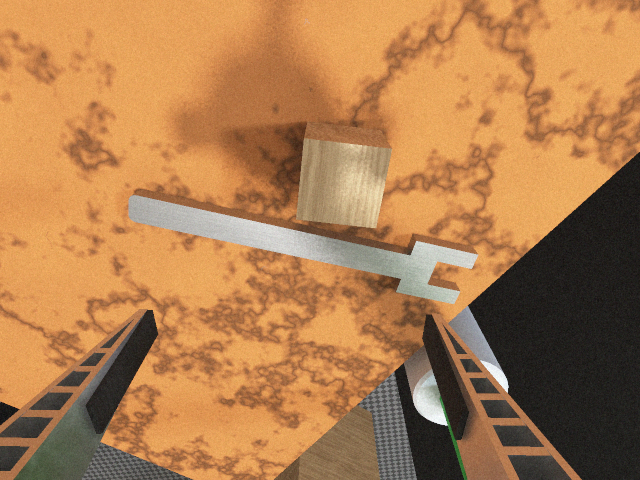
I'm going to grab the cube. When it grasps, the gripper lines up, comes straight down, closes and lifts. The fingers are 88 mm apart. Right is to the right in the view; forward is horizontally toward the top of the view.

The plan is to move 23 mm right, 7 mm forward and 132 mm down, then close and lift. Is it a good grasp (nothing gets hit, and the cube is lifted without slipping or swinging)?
Yes.
